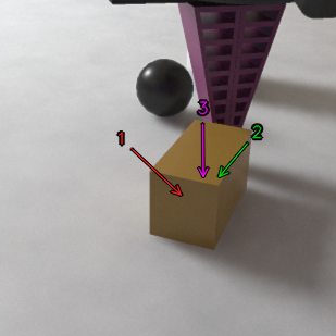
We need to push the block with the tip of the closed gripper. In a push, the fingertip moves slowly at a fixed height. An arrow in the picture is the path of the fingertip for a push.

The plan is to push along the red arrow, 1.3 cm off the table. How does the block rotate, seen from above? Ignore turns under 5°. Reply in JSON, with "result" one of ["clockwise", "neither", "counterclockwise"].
{"result": "counterclockwise"}
